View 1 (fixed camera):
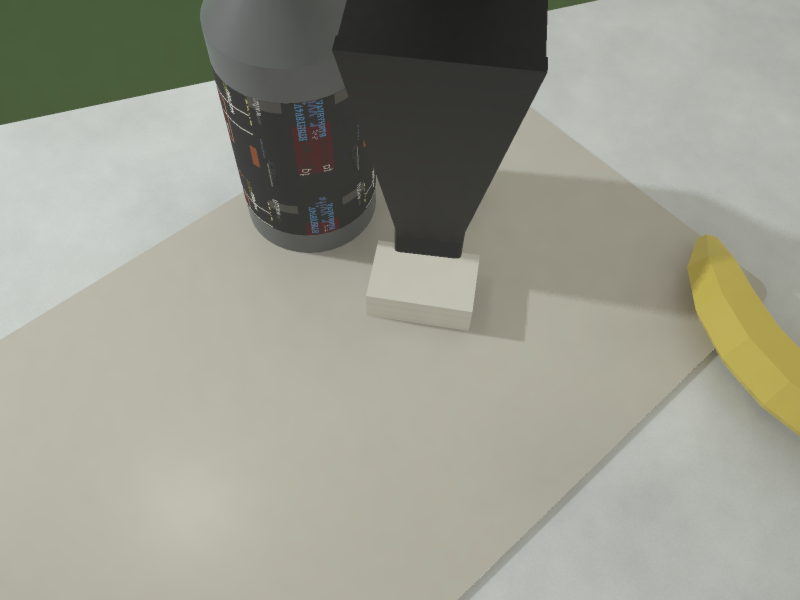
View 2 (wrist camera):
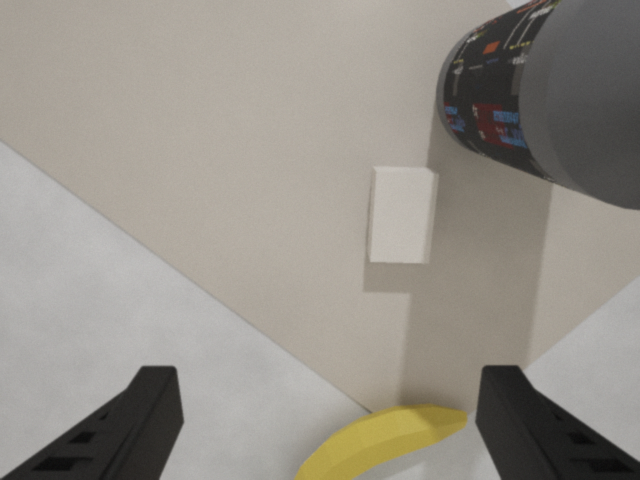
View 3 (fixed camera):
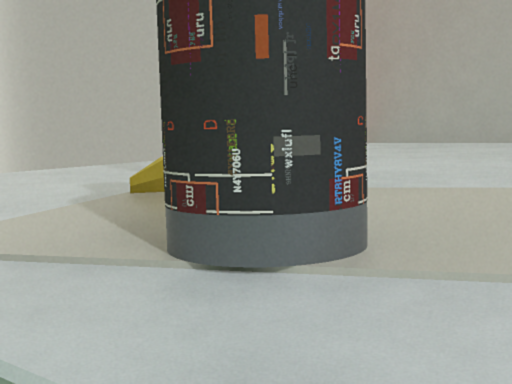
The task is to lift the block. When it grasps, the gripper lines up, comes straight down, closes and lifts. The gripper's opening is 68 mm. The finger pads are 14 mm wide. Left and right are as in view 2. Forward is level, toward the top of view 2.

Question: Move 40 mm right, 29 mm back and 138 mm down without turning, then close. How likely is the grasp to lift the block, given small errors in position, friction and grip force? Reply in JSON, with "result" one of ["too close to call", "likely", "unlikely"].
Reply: {"result": "too close to call"}
